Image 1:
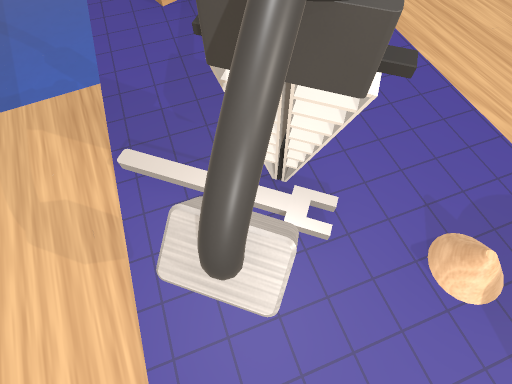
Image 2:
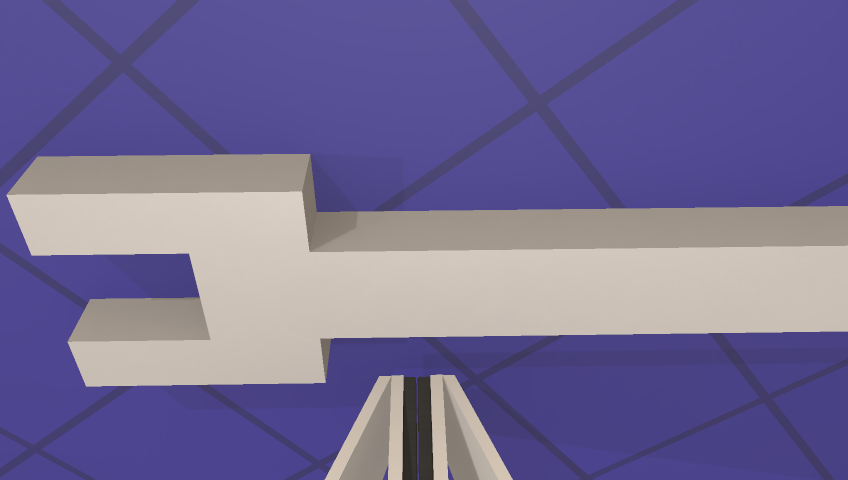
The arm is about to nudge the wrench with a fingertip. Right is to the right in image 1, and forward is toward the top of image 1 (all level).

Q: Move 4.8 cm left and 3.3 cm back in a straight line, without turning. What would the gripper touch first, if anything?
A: The wrench
